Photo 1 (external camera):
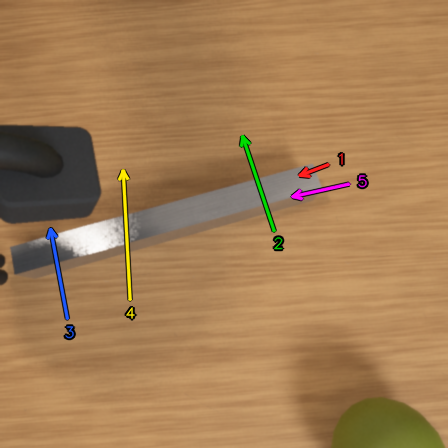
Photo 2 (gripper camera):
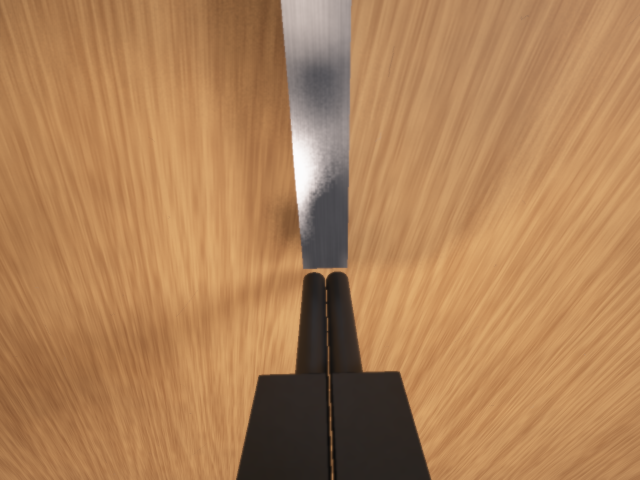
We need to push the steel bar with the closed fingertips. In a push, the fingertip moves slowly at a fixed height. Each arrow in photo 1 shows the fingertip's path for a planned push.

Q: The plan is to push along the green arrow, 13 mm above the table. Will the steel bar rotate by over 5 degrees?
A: Yes.

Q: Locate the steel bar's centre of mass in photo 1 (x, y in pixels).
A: (171, 222)
